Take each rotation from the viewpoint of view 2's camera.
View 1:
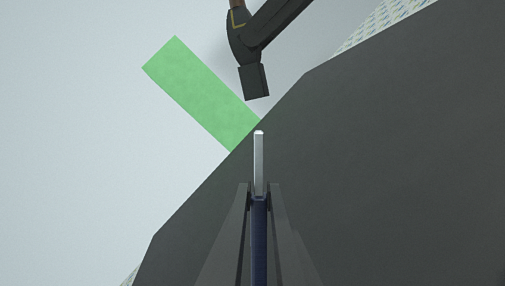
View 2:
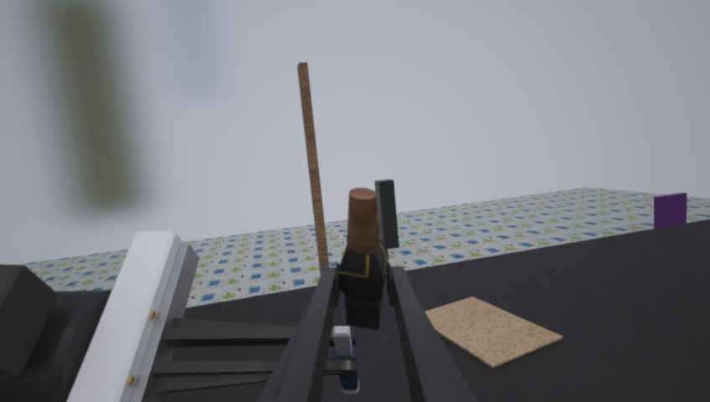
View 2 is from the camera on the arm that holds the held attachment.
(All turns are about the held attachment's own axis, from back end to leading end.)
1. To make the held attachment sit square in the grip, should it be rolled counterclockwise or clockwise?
counterclockwise
